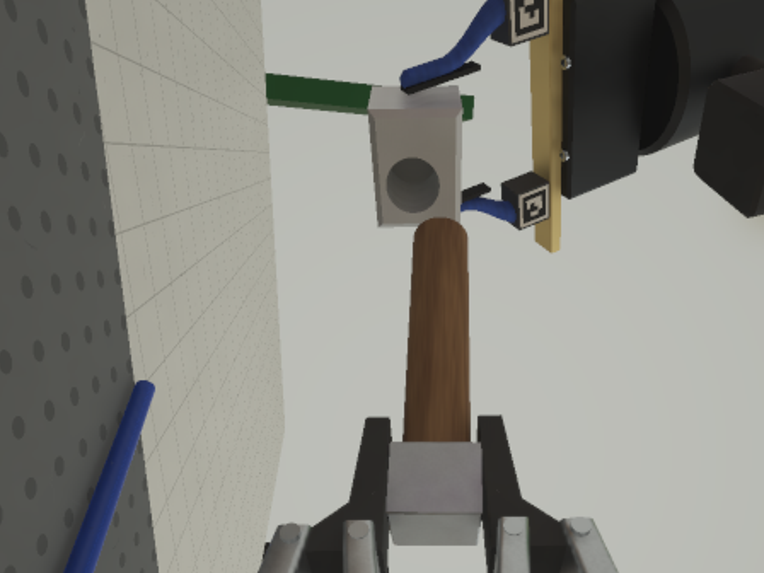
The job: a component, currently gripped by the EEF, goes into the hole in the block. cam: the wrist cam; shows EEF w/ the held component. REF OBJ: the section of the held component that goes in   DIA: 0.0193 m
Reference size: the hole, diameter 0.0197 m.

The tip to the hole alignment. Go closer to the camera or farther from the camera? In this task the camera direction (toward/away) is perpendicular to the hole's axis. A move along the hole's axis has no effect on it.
Closer
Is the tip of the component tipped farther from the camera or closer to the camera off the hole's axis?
Closer
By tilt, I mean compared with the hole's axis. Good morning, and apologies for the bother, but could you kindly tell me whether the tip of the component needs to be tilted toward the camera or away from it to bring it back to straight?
Away
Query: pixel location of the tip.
(440, 240)
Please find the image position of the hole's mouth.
(412, 186)
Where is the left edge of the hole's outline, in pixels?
(386, 186)
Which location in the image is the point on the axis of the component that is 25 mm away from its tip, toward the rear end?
(439, 293)
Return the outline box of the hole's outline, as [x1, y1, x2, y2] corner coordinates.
[386, 157, 439, 212]
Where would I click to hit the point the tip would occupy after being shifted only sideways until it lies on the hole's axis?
(412, 211)
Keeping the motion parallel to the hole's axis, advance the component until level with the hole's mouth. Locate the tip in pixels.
(438, 213)
